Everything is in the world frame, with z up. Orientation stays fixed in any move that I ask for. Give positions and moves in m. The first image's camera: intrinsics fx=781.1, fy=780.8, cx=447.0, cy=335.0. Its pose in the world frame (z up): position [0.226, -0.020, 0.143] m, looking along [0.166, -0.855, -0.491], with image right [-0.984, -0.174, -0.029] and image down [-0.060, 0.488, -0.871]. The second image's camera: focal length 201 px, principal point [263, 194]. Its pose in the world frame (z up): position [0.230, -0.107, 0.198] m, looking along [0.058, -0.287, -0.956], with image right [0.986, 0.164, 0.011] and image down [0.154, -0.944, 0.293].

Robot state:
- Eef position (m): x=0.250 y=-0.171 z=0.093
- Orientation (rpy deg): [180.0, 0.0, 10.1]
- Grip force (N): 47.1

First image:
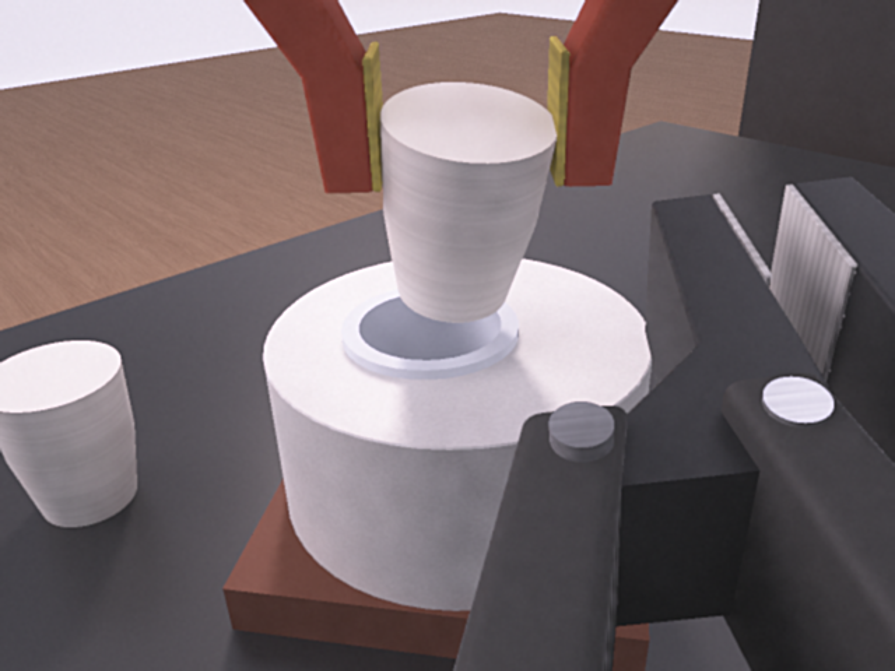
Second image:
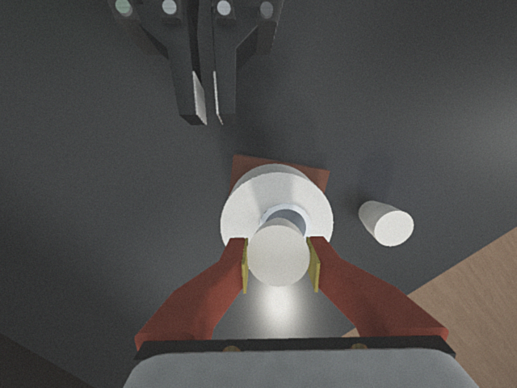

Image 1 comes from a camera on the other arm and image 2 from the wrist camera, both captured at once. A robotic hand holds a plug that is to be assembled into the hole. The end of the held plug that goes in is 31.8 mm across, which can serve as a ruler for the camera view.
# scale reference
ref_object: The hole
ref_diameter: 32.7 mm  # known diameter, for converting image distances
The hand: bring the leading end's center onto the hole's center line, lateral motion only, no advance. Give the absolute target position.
x=0.255 y=-0.170 z=0.093
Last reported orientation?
[180.0, 0.0, 10.1]
